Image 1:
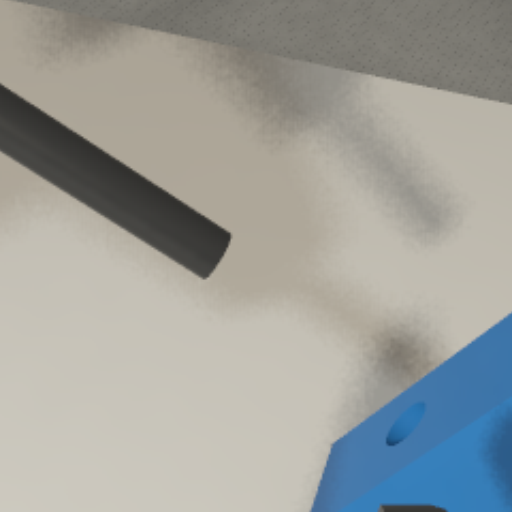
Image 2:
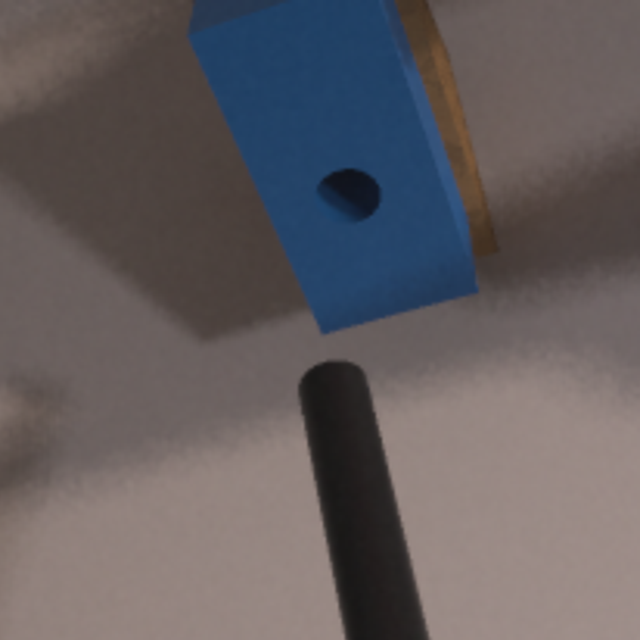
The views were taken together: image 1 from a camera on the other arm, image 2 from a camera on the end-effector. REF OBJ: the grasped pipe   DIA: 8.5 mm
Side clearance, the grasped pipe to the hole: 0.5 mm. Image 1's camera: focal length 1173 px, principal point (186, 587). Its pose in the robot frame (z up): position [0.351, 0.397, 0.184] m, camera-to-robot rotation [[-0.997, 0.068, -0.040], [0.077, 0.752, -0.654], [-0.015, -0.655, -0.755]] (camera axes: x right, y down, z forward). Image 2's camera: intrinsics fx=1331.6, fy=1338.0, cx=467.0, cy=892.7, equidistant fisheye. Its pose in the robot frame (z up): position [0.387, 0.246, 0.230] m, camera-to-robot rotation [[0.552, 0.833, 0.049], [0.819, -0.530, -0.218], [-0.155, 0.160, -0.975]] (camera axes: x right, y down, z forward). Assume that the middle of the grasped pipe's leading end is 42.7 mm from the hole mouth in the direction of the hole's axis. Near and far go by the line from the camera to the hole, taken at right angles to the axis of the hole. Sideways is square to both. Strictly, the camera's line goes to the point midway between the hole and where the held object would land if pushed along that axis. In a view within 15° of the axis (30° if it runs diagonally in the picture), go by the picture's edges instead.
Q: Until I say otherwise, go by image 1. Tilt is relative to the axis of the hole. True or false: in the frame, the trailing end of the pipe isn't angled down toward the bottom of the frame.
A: False
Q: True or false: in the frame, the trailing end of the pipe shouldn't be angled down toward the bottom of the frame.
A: True
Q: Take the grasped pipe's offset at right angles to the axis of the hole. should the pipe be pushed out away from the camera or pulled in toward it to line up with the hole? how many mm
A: pulled in toward the camera, 3 mm
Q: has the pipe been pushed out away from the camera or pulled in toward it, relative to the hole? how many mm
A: pushed out away from the camera, 3 mm
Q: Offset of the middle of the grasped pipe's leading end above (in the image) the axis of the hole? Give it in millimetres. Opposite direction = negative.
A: +1
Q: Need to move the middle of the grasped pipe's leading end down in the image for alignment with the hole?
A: Yes
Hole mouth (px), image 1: (405, 423)
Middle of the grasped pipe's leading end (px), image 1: (217, 256)
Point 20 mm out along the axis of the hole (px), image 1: (319, 351)
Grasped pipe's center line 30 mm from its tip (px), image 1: (55, 153)
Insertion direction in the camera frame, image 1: [0.77, 0.56, 0.30]
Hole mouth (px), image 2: (348, 196)
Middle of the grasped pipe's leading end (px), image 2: (332, 386)
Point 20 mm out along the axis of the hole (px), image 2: (350, 271)
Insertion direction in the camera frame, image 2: [-0.08, -0.87, 0.49]
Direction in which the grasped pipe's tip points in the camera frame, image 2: [-0.20, -0.88, 0.44]
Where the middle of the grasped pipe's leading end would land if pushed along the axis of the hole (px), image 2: (330, 207)
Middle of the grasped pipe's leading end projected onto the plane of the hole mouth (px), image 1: (404, 415)
